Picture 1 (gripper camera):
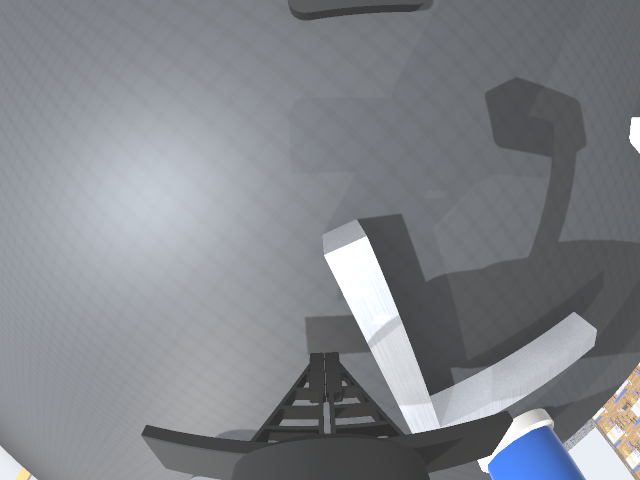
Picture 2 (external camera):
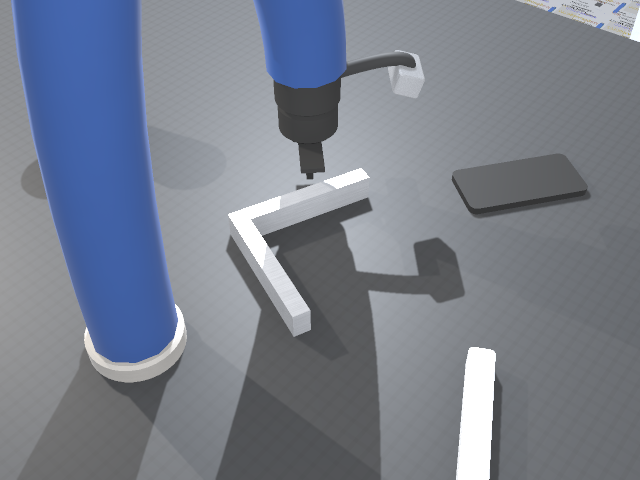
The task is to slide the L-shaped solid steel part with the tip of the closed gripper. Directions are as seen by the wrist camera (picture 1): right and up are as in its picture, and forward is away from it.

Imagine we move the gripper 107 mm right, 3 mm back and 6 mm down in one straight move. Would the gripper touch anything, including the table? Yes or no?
Yes

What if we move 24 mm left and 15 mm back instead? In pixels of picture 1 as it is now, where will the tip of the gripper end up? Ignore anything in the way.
(271, 369)

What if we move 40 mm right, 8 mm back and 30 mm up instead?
(411, 301)

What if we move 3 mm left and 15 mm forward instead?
(318, 347)

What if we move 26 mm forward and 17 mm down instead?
(323, 366)

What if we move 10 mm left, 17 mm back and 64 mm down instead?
(305, 472)
